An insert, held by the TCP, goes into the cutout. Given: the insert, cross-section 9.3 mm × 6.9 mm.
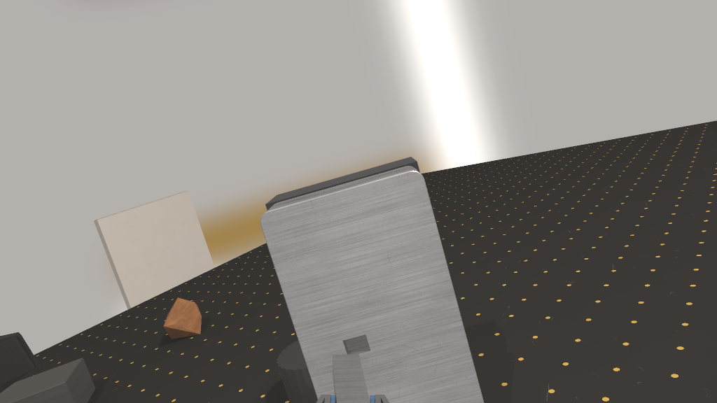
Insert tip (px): (345, 363)
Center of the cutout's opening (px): (356, 345)
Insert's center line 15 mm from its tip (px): (348, 382)
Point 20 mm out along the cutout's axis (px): (355, 370)
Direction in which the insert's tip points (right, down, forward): [-0.09, -0.07, 0.99]
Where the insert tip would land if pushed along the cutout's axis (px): (348, 328)
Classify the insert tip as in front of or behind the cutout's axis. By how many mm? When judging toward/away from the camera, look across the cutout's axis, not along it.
7.1 mm in front
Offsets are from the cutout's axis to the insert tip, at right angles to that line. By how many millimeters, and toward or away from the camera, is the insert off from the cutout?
7.1 mm toward the camera.
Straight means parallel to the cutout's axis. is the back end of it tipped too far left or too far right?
right
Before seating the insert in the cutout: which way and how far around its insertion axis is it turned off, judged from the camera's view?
clockwise 16°
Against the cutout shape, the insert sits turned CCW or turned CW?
CW
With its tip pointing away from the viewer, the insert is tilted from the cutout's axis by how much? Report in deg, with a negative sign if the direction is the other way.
6
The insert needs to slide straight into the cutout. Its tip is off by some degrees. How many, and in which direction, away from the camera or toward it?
6 degrees, away from the camera.
